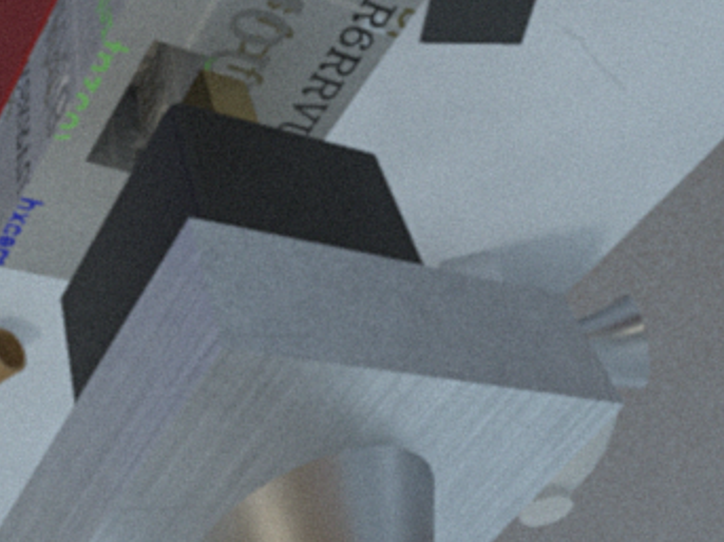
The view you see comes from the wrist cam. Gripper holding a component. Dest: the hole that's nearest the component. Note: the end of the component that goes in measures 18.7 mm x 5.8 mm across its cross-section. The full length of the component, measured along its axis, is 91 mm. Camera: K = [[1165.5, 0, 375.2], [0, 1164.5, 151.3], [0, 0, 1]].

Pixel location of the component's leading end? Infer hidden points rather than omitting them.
(189, 126)
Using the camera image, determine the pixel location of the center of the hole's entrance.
(149, 111)
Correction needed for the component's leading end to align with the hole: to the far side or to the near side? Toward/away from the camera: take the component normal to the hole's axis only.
near side
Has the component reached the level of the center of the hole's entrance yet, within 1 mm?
yes
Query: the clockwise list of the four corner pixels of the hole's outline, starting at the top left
(153, 38), (218, 59), (146, 177), (84, 161)
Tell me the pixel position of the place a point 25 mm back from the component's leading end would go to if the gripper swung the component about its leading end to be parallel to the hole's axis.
(212, 277)
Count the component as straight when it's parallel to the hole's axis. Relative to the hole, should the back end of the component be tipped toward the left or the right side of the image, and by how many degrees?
Toward the left side, 4.7 degrees
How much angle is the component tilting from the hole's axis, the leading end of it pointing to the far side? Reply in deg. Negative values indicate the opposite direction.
1.3
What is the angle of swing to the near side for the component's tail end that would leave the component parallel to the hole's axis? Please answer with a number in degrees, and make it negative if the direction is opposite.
-1.3
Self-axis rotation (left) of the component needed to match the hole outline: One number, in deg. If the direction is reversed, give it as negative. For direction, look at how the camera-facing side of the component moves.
0.3
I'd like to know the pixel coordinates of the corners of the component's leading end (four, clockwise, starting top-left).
(200, 67), (240, 79), (179, 181), (140, 172)
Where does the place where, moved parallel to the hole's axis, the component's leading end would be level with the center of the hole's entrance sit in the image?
(189, 122)
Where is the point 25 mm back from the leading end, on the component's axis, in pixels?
(229, 270)
